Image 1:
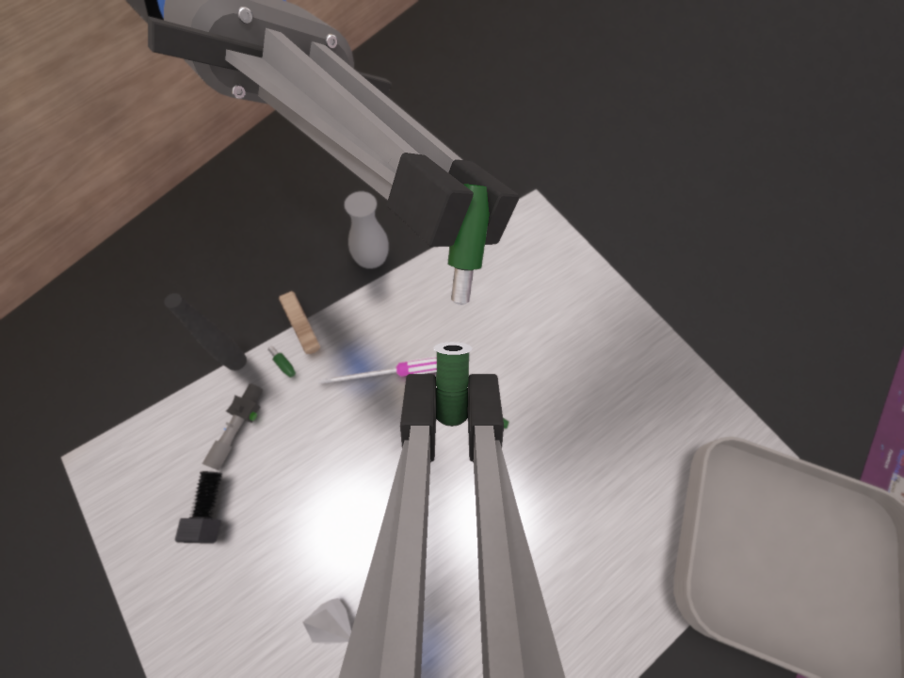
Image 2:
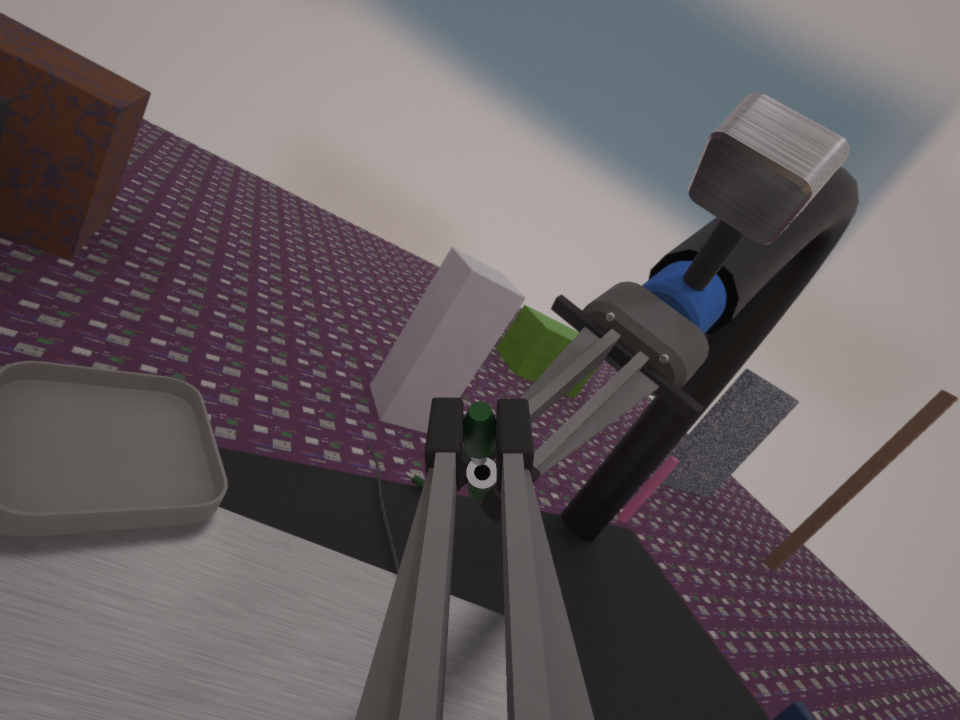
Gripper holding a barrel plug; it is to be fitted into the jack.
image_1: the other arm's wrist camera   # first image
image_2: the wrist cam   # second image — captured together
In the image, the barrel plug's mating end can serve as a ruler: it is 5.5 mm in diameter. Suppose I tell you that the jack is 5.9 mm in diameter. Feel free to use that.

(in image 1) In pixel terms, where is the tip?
[459, 302]
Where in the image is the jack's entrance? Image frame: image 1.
[452, 348]
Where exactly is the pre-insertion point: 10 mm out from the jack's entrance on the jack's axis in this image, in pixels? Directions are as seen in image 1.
[453, 315]
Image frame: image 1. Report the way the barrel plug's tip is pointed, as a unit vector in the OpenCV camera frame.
[-0.11, 0.93, 0.35]
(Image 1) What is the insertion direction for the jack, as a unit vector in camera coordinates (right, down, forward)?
[-0.02, 0.95, 0.31]
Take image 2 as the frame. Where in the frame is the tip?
[479, 458]
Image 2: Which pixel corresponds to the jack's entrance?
[482, 472]
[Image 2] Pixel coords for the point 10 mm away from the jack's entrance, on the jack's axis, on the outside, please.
[483, 464]
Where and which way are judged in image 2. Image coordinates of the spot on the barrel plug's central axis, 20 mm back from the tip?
[479, 431]
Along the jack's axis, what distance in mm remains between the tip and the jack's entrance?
13.7 mm
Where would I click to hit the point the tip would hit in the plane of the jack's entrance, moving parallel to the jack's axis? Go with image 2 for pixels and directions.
[477, 470]
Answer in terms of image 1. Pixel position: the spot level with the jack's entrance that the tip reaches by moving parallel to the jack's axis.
[458, 347]
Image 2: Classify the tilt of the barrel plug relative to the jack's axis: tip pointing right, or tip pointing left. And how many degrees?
3 deg right
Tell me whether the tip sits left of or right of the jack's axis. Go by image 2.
left
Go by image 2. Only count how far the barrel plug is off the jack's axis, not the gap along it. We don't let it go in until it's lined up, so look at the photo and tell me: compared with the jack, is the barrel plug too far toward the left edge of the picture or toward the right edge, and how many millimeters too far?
Toward the left edge, 1.8 mm
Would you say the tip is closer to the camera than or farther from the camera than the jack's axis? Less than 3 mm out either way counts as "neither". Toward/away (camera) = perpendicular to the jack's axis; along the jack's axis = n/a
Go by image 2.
neither
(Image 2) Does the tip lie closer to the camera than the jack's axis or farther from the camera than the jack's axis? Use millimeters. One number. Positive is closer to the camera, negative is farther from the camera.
-0.5
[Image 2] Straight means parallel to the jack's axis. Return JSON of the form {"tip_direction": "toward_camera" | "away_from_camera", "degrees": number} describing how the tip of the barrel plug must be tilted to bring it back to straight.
{"tip_direction": "away_from_camera", "degrees": 6}
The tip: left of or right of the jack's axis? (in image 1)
right
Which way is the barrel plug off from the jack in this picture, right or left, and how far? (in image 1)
Right, 1.8 mm
